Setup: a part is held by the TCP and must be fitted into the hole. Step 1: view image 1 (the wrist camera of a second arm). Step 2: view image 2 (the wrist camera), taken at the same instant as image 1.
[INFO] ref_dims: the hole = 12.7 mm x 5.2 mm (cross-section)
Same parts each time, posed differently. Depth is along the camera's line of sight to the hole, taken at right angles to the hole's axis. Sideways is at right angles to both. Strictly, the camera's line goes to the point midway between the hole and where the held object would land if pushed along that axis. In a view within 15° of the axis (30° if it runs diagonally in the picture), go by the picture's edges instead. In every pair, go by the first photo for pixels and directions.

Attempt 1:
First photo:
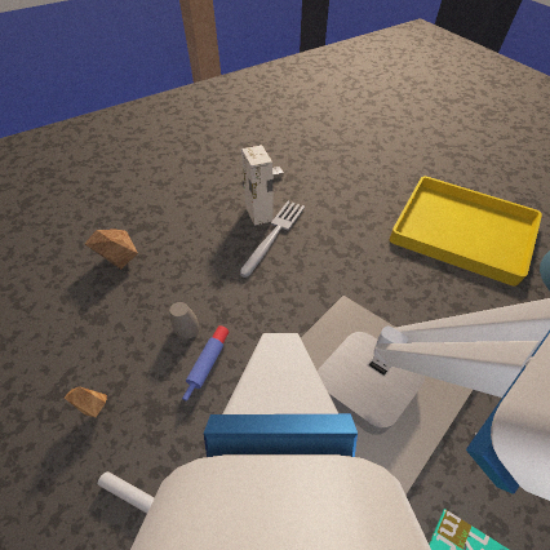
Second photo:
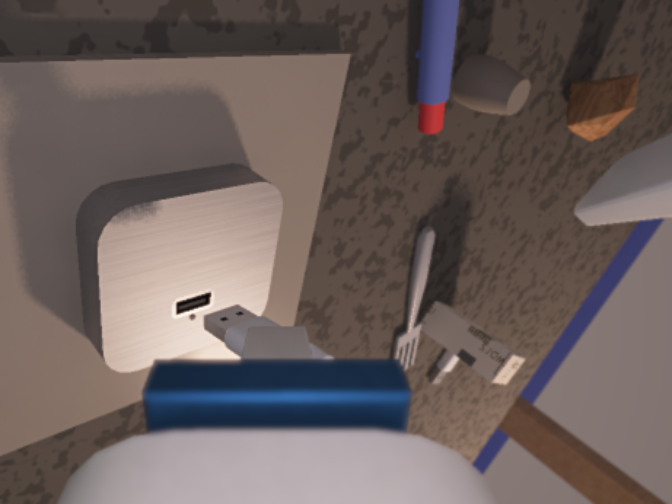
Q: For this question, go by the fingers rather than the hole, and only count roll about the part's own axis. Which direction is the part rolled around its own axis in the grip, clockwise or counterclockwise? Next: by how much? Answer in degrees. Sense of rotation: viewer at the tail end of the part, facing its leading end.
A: 0.0 degrees
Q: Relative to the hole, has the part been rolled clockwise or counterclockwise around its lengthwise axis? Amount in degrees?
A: 0.0 degrees
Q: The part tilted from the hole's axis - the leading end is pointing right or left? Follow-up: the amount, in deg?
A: Right, 2.2 degrees
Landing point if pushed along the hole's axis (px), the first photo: [374, 376]

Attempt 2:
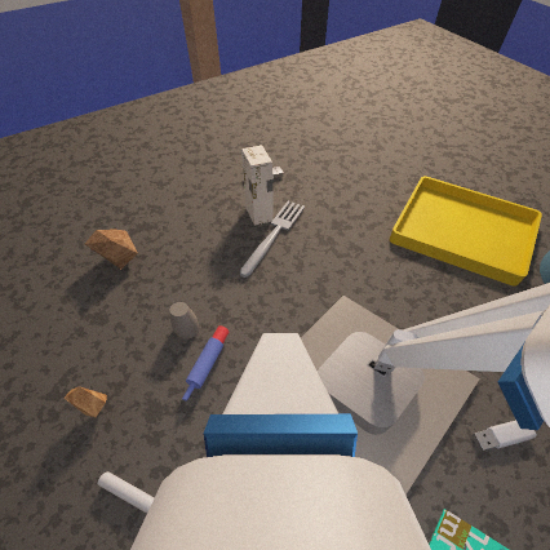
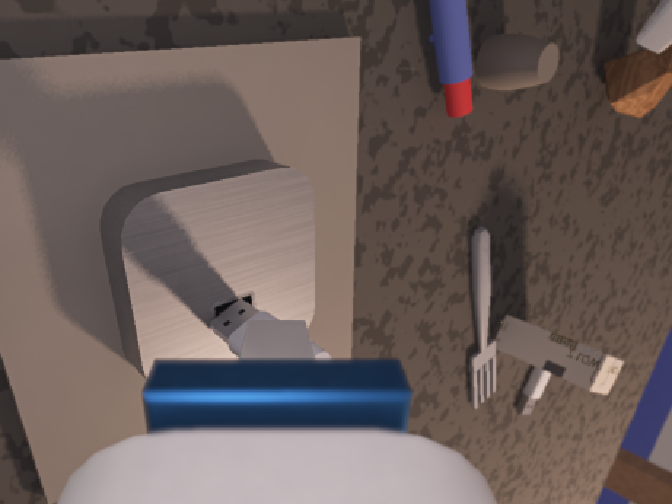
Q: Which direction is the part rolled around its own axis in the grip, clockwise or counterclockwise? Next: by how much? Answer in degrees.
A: Counterclockwise, 25.7 degrees
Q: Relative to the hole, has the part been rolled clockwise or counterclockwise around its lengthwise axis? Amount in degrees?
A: Counterclockwise, 23.5 degrees
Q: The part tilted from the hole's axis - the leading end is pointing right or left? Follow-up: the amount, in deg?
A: Left, 2.6 degrees
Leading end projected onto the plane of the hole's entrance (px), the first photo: [382, 369]

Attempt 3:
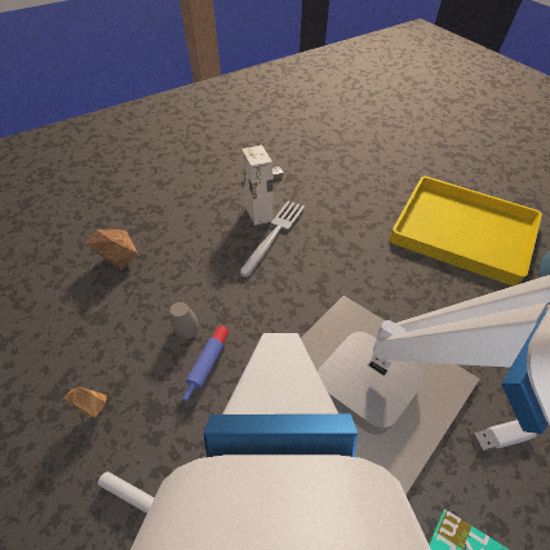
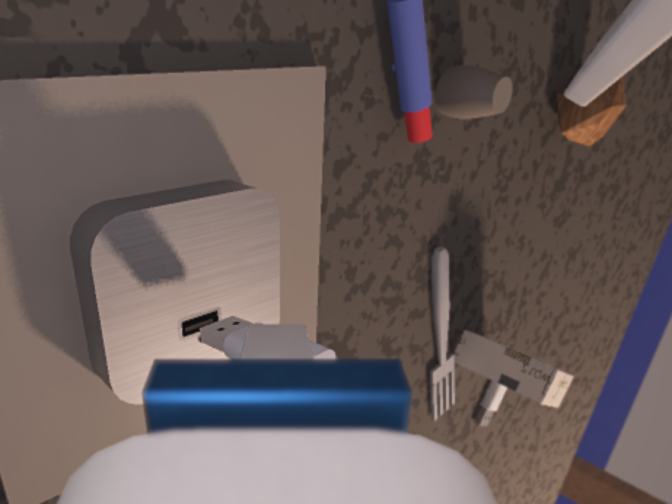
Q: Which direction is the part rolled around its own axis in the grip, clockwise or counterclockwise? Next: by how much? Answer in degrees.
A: Clockwise, 0.2 degrees
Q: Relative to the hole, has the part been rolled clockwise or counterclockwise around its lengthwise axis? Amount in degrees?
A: 0.0 degrees
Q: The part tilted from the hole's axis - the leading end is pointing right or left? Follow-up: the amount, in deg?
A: Right, 4.5 degrees
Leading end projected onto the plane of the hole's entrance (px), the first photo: [376, 370]

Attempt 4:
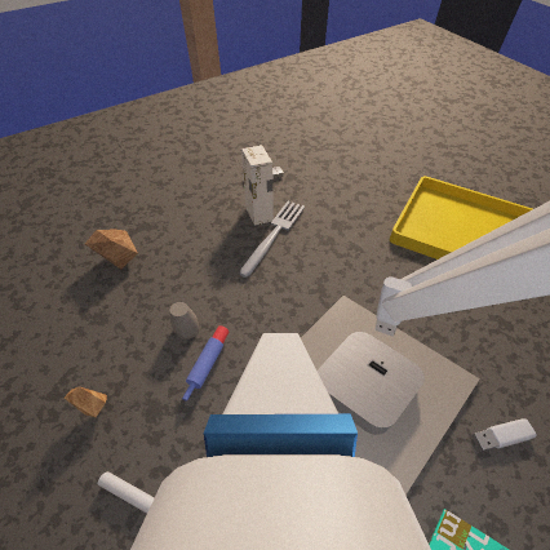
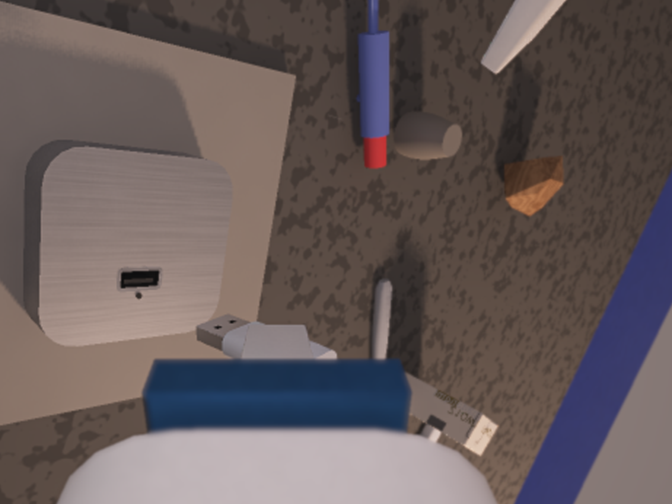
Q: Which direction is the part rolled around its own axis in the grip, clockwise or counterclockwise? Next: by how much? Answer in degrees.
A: Clockwise, 2.5 degrees
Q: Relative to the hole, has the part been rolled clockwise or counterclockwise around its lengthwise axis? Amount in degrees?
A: Counterclockwise, 9.8 degrees
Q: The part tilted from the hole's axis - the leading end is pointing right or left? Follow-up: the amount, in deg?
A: Right, 7.1 degrees
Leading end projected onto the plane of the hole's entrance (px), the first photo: [372, 356]
